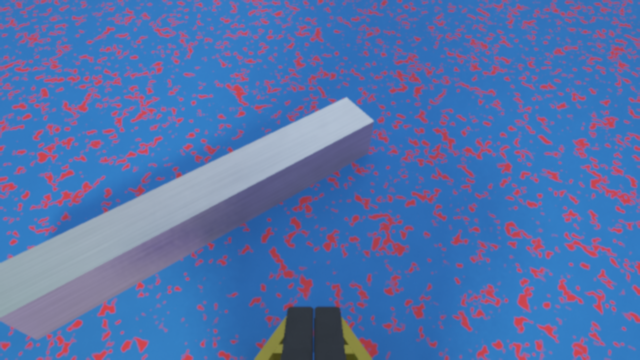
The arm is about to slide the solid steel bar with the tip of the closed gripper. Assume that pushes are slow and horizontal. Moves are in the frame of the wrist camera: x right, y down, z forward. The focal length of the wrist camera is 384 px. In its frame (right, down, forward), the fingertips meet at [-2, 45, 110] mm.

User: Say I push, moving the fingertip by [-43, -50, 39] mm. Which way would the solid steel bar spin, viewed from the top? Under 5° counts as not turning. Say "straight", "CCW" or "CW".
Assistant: CCW

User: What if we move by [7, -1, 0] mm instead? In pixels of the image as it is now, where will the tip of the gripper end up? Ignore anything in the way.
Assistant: [339, 332]

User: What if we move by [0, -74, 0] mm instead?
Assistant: [313, 77]
